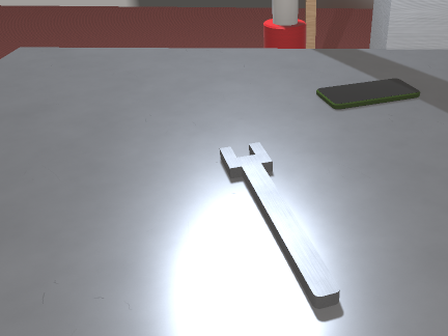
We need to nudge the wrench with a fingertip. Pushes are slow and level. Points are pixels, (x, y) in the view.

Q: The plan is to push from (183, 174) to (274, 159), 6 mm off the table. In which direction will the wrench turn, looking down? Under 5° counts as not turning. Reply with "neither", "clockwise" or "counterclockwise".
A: clockwise
